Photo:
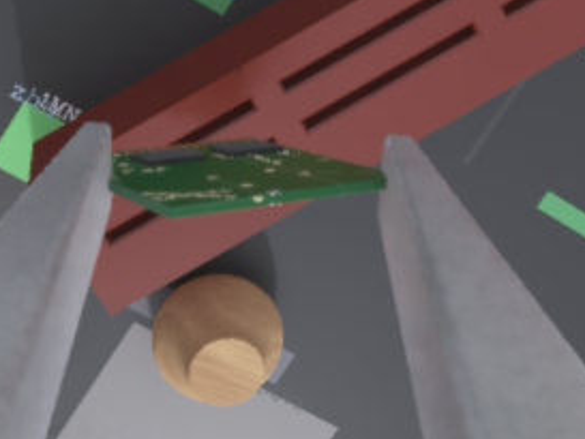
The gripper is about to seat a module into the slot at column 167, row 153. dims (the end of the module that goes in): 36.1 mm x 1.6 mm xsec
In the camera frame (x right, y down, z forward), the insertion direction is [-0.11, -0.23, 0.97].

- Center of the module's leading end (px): [156, 151]
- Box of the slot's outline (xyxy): [79, 99, 256, 207]
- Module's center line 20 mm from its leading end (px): [206, 168]
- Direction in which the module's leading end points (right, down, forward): [-0.43, -0.03, 0.90]
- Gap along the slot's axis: 12.2 mm
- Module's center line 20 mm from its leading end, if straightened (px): [166, 194]
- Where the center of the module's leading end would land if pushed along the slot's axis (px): [151, 129]
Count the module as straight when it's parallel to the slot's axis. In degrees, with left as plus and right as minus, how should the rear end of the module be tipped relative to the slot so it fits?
+20.9°
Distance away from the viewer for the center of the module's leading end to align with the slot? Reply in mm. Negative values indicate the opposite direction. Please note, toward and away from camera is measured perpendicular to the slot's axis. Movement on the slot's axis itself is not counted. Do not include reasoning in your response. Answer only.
5.4
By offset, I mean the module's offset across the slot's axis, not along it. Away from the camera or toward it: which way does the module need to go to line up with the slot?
away
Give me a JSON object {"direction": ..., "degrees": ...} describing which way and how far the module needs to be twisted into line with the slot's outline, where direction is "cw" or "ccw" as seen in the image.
{"direction": "ccw", "degrees": 30.3}
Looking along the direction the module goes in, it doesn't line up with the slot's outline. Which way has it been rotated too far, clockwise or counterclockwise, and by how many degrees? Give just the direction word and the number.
clockwise 30.3
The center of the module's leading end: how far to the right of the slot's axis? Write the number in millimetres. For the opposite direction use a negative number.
-1.8
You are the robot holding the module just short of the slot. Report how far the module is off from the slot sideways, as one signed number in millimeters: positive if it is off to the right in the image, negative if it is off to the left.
-1.8 mm
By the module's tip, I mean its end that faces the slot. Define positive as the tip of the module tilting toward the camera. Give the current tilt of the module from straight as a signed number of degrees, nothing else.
-6.7
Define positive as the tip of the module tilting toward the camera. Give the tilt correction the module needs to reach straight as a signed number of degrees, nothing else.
6.7
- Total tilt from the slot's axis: 21.9 degrees
